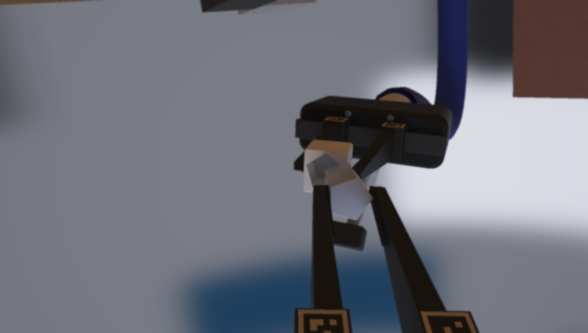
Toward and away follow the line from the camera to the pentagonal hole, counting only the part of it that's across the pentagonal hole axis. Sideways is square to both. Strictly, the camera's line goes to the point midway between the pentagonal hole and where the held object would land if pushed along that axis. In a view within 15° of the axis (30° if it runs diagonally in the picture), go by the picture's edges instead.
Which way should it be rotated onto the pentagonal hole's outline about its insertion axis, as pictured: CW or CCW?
CCW
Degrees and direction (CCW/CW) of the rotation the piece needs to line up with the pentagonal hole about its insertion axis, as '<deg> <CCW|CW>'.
14 CCW
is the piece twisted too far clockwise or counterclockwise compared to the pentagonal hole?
clockwise
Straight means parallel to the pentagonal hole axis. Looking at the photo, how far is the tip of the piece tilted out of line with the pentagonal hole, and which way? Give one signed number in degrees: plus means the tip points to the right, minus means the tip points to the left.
-11°
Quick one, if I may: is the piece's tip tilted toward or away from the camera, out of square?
Away
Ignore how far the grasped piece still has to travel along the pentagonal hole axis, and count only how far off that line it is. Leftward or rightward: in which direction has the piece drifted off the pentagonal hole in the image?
Rightward
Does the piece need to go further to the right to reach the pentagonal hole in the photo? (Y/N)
N
